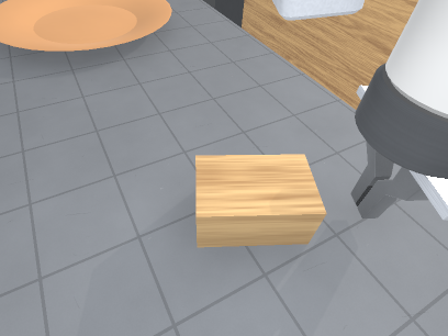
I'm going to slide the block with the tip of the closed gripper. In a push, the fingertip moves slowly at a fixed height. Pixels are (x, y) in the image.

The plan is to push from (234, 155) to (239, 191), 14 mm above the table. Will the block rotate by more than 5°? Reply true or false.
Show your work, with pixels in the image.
In the image, it goes mostly down.
The center of mass is at (252, 199).
The push's line passes left of the center of mass.
Pushing down, left of the center of mass, turns it counterclockwise.
Answer: true
